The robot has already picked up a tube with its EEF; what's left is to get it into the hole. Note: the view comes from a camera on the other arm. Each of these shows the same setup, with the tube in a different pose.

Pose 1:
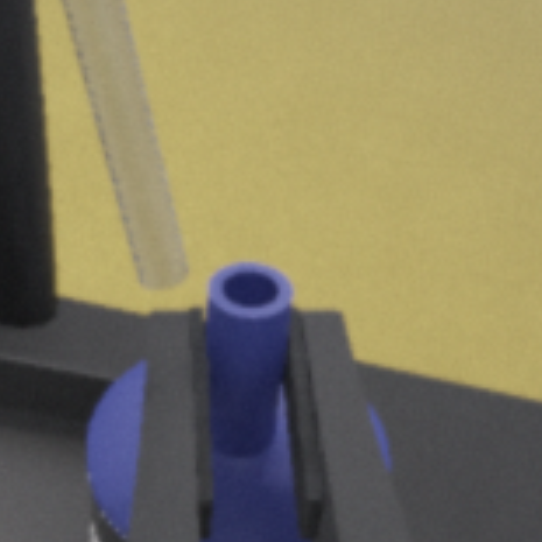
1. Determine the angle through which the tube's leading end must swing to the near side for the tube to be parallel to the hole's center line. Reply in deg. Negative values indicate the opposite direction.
-7

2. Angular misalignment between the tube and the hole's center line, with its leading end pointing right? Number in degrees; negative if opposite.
13
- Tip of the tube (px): [164, 276]

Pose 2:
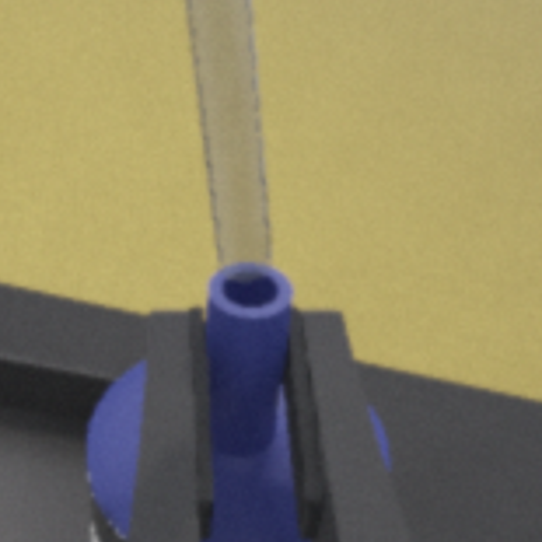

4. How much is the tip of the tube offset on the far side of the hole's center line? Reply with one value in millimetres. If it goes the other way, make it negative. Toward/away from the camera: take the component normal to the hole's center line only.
-5.9

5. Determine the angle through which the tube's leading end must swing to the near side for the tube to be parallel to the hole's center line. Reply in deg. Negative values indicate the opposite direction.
0

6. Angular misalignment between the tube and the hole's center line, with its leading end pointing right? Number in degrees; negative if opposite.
8
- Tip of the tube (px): [245, 263]

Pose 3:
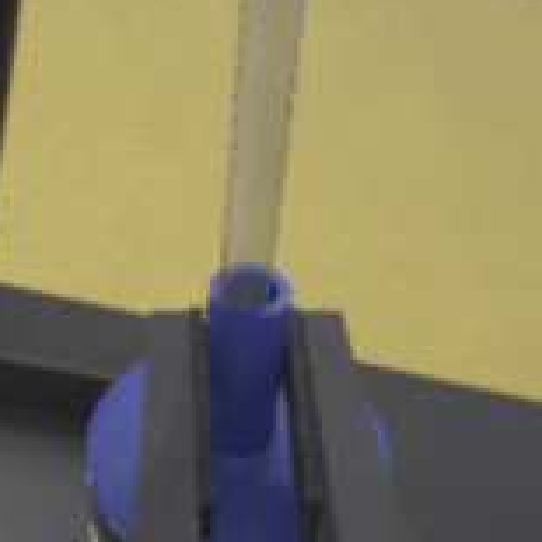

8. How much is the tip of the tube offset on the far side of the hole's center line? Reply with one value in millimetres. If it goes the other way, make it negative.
-1.1

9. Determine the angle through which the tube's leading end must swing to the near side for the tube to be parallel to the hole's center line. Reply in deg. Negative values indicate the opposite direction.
3

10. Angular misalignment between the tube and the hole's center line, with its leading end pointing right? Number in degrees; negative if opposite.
-1
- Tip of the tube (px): [244, 291]

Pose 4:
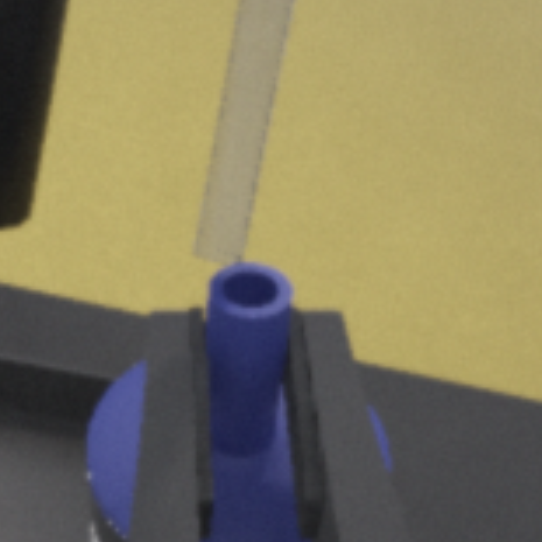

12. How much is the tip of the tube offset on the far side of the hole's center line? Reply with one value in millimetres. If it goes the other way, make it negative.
2.3

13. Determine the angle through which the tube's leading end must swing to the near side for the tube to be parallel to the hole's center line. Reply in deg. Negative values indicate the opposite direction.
-25

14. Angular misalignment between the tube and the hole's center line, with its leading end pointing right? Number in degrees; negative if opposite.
-7
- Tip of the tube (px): [217, 256]

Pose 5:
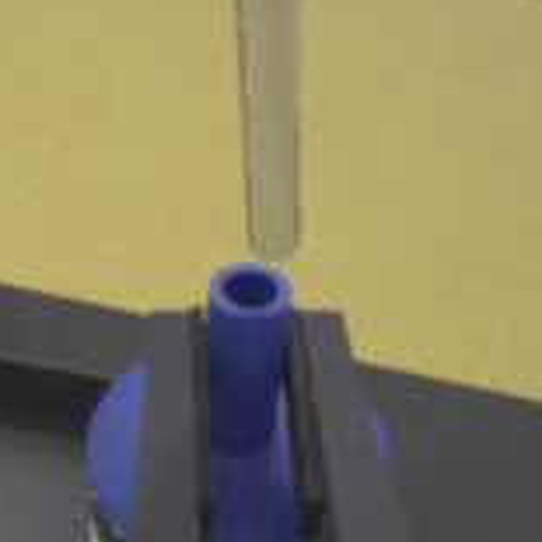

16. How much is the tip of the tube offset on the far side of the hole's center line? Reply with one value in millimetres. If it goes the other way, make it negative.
2.4

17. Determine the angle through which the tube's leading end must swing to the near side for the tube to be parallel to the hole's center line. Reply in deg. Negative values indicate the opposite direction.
11

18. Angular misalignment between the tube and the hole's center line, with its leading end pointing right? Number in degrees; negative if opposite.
5
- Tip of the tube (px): [274, 243]

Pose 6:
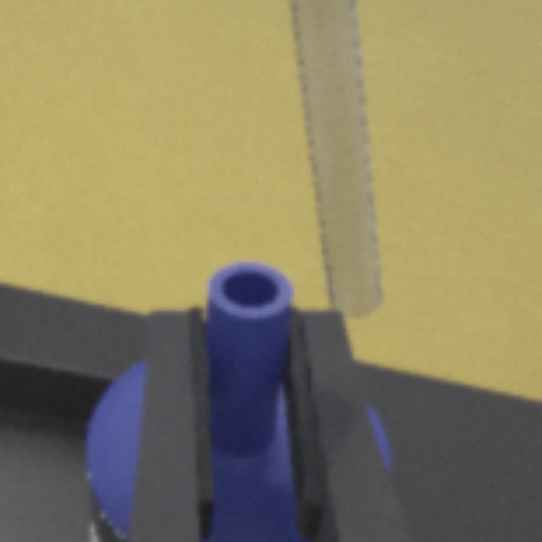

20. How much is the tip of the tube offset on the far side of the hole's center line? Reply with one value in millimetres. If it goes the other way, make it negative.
-2.1

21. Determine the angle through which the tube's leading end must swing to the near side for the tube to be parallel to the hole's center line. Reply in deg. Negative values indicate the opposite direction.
0

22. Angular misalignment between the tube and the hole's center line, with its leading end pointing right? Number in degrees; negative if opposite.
13
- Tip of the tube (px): [355, 301]

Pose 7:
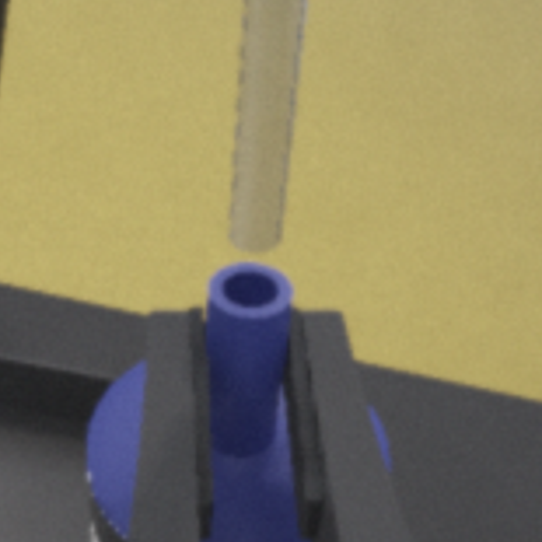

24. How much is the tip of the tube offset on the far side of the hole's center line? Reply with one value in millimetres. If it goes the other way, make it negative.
0.0

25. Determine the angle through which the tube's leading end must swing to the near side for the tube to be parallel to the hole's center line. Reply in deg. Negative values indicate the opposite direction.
0

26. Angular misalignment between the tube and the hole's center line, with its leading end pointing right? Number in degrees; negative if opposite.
0
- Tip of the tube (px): [254, 236]

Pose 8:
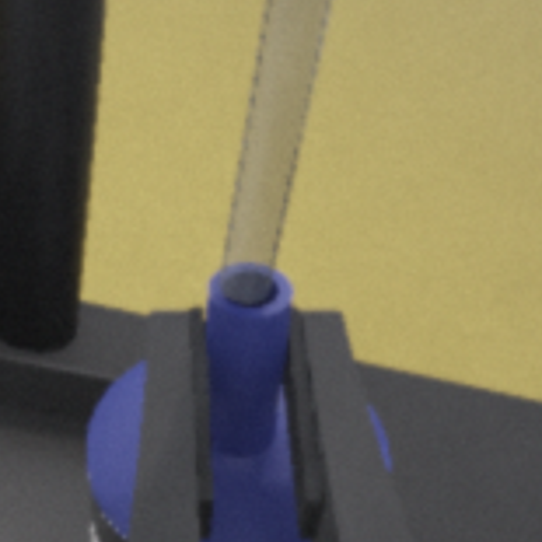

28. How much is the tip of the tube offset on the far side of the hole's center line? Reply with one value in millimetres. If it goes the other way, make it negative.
-1.0

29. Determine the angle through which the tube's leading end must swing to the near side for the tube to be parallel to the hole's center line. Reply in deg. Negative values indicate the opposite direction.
3

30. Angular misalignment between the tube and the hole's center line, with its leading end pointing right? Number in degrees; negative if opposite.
-5
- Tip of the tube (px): [244, 285]
